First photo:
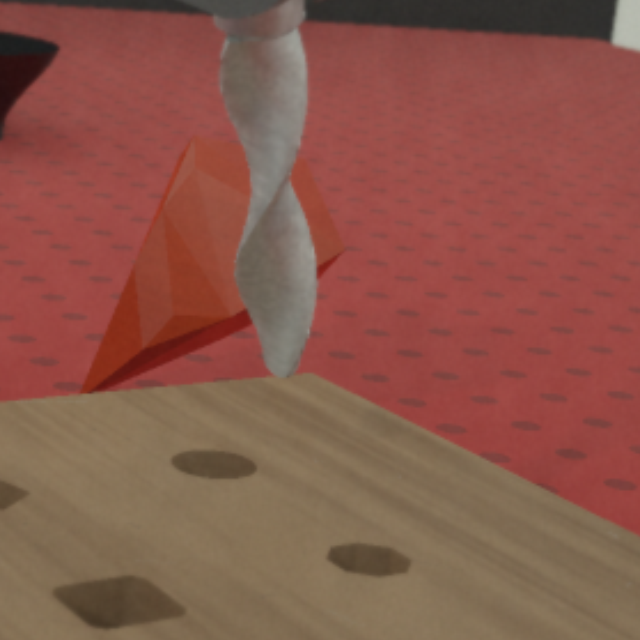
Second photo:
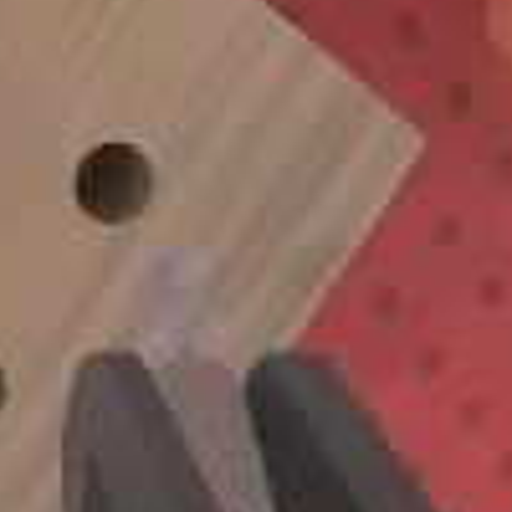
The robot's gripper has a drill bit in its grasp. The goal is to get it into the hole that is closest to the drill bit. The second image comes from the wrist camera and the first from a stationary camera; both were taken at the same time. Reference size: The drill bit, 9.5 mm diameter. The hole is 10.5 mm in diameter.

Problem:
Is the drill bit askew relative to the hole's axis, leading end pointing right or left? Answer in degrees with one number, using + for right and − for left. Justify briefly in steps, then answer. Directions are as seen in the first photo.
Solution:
Leading end at (281, 355)
30 mm back along its center line: (266, 124)
If it were straight, that would be at (306, 101)
The difference has a component of 38.7 px left
At about 8.99 px/mm, that's 38.7 / 8.99 = 4.3 mm
Its back end leans asin(4.3 / 30) = 8° that way, so its leading end points right
So: 8
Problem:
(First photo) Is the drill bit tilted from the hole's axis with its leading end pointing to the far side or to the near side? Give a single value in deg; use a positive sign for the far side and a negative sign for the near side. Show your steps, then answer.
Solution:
If it were straight, the drill bit would be seen about 75° from end-on
It's seen about 57° from end-on
Its back end leans 75 - 57 = 18° to the near side, so its leading end points to the far side
So: 18
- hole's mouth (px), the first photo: (214, 464)
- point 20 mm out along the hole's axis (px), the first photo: (228, 304)
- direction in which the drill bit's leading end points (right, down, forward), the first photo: [0.05, 0.82, 0.58]
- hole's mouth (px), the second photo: (114, 183)
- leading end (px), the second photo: (169, 268)
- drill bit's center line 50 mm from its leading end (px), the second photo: (197, 443)
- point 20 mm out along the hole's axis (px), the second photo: (176, 227)
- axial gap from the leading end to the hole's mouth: 14.5 mm
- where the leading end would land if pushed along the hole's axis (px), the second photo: (126, 233)
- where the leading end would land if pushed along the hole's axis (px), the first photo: (269, 471)
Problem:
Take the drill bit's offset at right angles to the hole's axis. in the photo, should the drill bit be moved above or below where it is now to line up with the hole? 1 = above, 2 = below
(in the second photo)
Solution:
1
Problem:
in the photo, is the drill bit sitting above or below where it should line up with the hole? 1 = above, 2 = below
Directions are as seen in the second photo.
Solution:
2
